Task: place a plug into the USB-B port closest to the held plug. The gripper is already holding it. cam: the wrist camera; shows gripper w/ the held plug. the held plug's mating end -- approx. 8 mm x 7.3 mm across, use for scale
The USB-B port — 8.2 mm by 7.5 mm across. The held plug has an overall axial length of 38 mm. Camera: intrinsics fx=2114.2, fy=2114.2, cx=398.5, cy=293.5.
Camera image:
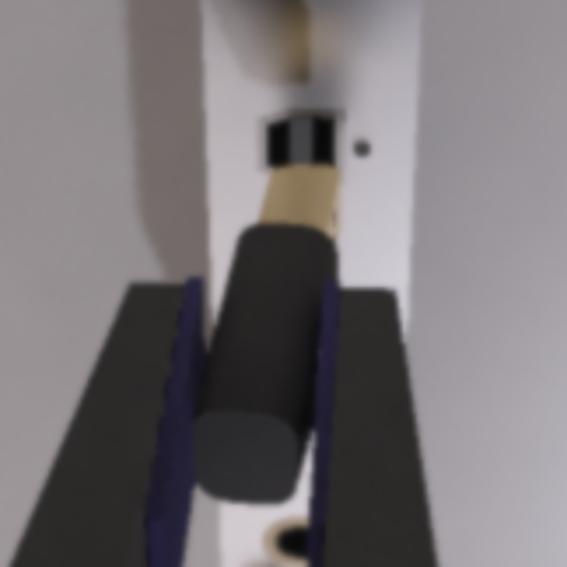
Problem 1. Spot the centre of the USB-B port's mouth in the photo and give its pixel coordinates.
(301, 146)

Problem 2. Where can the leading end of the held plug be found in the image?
(306, 193)

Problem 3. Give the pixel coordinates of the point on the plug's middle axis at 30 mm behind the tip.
(259, 395)

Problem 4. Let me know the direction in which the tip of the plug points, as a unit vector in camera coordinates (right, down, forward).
[0.11, -0.66, 0.74]

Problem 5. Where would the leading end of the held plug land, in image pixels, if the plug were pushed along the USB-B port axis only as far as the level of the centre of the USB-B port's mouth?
(310, 144)

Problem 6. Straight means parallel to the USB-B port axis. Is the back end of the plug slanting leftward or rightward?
It slants leftward.

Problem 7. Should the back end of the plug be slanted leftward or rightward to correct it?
It should be slanted rightward.

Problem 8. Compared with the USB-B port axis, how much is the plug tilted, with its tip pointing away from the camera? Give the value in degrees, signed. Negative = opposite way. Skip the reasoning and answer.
-1

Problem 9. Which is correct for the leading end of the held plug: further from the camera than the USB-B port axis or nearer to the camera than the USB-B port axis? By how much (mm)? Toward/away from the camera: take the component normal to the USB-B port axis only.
nearer, 0.4 mm

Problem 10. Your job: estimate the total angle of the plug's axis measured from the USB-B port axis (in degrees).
6°

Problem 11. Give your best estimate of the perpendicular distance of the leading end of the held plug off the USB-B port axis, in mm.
1.0 mm
